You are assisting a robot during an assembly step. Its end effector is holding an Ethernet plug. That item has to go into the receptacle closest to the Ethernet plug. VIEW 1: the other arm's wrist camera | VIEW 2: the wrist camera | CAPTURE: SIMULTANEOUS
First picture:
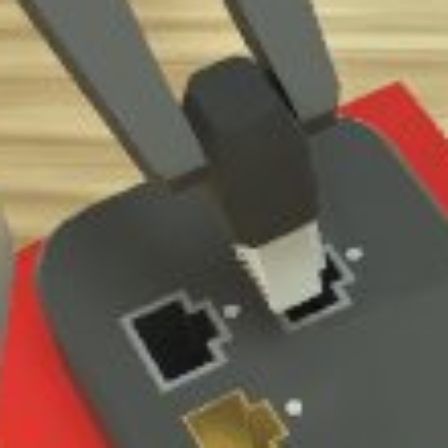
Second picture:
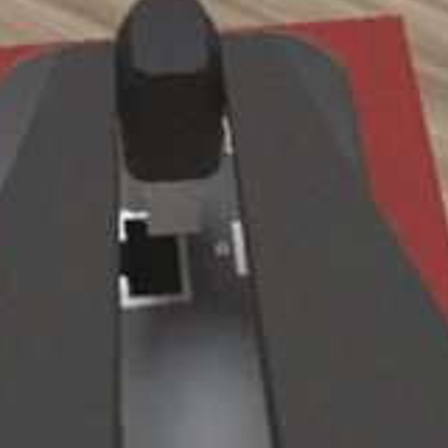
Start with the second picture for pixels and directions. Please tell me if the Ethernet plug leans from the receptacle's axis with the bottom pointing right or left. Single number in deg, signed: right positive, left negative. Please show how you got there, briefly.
Bottom at (171, 196)
30 mm back along its center line: (169, 49)
If it were straight, that would be at (160, 53)
The difference has a component of 9.2 px right
At about 9.01 px/mm, that's 9.2 / 9.01 = 1.0 mm
Its top leans asin(1.0 / 30) = 2° that way, so its bottom points left
=> -2
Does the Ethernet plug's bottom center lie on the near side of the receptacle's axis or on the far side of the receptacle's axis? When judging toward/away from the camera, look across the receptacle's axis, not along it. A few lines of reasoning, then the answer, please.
The second picture: bottom at (171, 196), receptacle at (152, 255)
The first picture: bottom at (279, 274), receptacle at (296, 282)
Let g be the gap along the axis, d the offset away from the second picture's camera, and s the offset to the right in the second picture
s ≈ 3.3 mm
In the second picture it looks 7.3 mm out along the axis: 0.49 g + 0.87 d - 0.02 s = 7.3
In the first picture it looks 1.5 mm out along the axis: 0.67 g - 0.71 d - 0.23 s = 1.5
Solving: g = 7.7 mm, d = 4.1 mm
=> far side
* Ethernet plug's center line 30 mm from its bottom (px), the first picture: (236, 108)
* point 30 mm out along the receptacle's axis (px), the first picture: (262, 118)
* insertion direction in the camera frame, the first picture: [0.04, 0.65, 0.76]
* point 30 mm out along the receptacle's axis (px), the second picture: (138, 126)
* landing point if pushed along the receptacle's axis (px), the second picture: (174, 226)
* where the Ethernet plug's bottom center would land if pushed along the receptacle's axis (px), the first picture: (288, 313)
